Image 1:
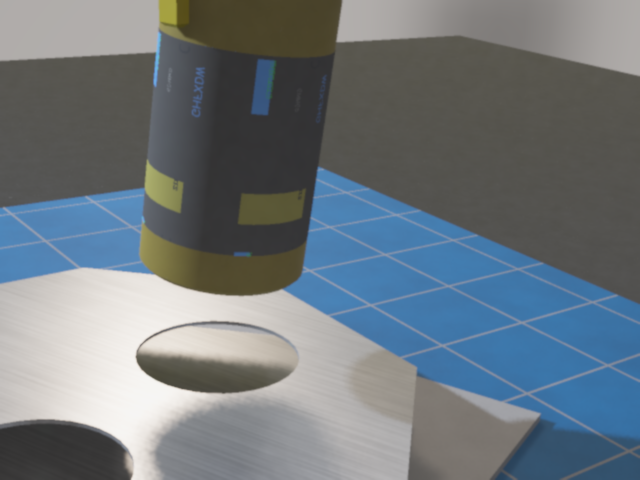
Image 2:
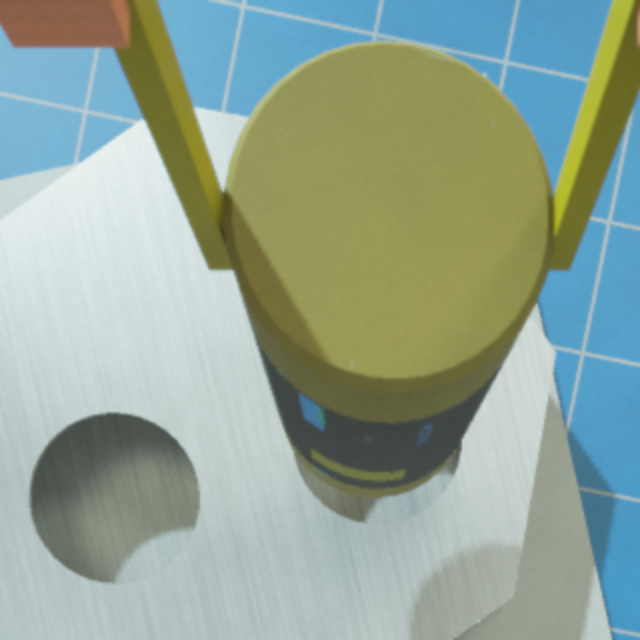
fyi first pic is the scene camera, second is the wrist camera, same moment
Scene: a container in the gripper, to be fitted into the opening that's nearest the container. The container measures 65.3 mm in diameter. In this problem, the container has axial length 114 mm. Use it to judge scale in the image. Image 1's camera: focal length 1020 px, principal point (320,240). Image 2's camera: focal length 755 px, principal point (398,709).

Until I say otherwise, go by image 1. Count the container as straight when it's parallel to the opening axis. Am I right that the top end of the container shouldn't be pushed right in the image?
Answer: Yes
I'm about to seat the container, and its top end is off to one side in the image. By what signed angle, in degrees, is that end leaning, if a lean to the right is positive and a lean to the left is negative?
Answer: 5°
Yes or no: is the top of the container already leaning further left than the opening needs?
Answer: no
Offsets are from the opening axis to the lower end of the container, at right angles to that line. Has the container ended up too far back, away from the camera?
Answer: No
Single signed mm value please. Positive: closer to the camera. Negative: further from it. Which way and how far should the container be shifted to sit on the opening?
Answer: -1.2
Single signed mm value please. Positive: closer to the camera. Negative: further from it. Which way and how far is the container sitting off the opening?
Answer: 1.2
